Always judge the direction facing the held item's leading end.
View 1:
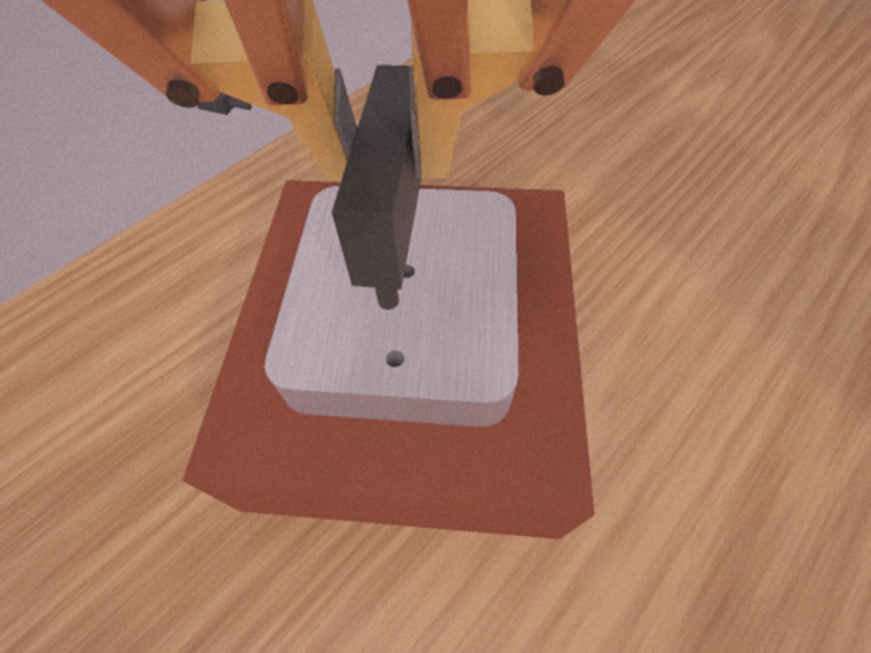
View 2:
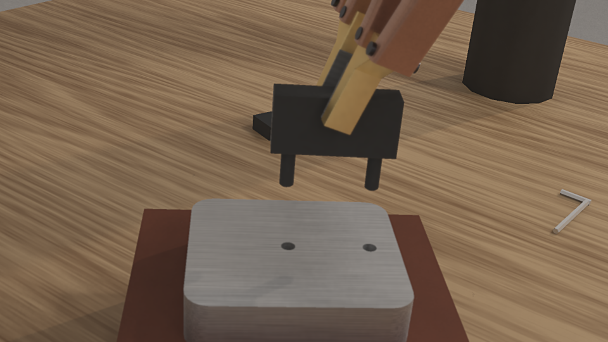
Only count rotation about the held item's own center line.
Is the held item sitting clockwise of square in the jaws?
No
